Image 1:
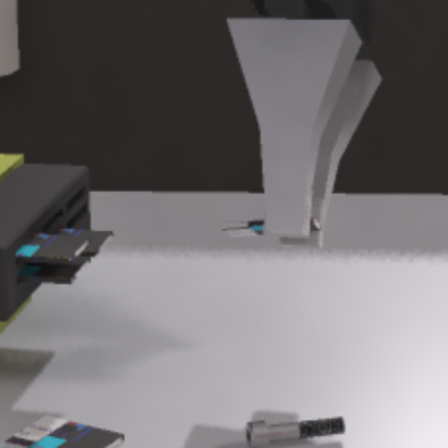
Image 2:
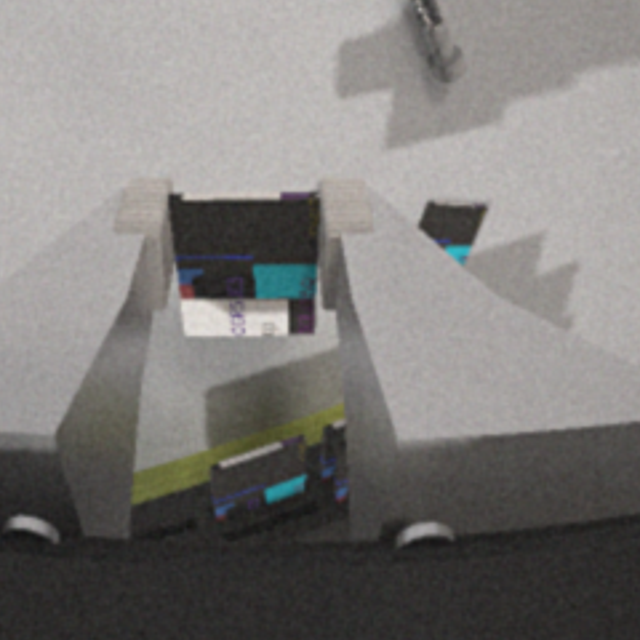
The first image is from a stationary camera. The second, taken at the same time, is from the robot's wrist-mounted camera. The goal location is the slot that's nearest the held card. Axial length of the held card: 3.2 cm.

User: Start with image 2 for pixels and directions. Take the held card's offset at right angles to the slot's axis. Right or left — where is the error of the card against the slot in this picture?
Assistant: Left
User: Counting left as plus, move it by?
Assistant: -4.3 mm
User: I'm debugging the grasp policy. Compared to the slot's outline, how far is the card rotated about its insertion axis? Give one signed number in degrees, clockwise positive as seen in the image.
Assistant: 25°
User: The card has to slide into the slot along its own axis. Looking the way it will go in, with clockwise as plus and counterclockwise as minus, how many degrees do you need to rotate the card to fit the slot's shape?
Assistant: -25°
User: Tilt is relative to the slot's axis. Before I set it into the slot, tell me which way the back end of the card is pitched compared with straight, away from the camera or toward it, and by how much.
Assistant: Toward the camera by 7°
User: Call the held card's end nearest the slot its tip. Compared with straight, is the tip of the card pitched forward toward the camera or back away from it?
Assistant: The tip is pitched back away from the camera.
